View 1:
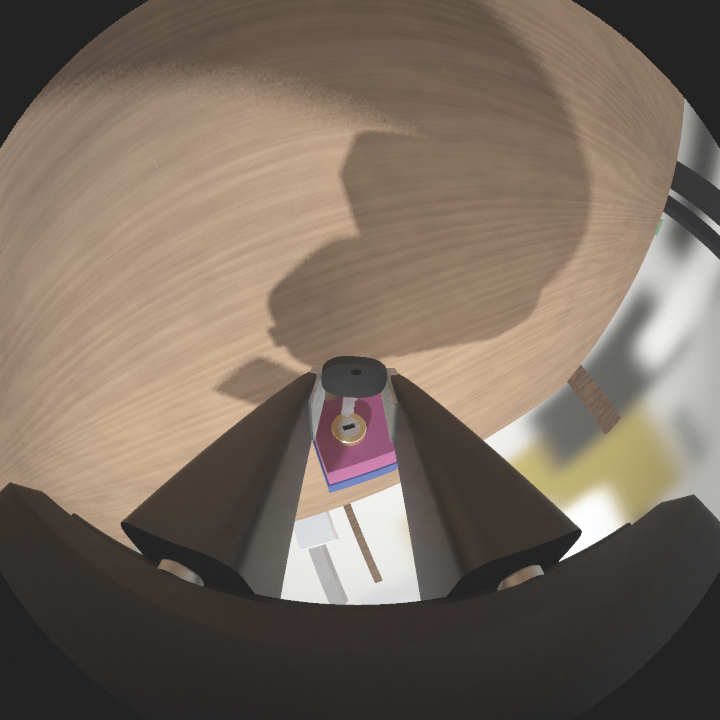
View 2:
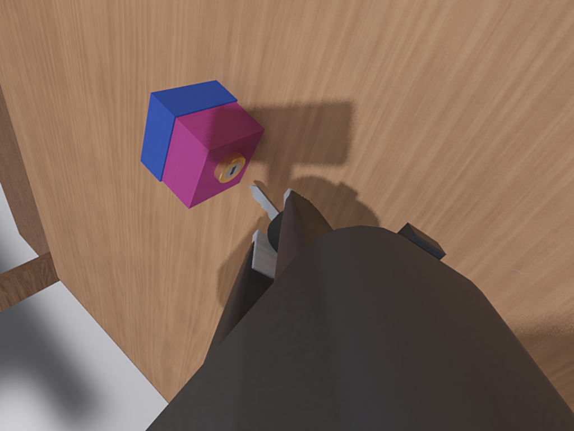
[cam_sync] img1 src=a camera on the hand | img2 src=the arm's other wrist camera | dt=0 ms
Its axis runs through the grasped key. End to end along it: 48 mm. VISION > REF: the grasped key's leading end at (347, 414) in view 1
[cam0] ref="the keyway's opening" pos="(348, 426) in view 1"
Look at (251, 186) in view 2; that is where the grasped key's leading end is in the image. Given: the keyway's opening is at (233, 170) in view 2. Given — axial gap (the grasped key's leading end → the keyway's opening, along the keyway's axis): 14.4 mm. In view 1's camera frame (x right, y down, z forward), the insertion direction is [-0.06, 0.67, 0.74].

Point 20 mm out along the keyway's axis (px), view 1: (350, 408)
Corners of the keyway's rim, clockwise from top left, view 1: (342, 426), (353, 422), (355, 427), (344, 430)
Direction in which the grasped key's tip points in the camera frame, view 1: [-0.12, 0.58, 0.81]
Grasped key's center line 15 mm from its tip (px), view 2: (267, 206)
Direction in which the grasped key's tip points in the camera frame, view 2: [-0.61, -0.74, 0.26]
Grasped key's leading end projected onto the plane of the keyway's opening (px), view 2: (233, 168)
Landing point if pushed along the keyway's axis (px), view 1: (346, 427)

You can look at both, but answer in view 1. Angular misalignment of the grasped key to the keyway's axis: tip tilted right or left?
Left

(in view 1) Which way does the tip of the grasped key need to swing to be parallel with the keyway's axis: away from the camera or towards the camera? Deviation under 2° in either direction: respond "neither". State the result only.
Towards

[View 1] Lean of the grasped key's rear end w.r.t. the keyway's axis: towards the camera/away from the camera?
Towards

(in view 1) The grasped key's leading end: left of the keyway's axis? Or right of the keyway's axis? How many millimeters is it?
1 mm left

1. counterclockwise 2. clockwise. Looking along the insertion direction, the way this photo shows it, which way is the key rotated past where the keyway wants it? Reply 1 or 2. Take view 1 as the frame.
2

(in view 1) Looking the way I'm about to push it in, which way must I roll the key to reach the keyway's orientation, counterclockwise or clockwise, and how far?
Counterclockwise, 21°.

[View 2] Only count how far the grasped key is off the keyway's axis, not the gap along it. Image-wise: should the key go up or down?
Down

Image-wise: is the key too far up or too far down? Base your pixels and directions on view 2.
Too far up
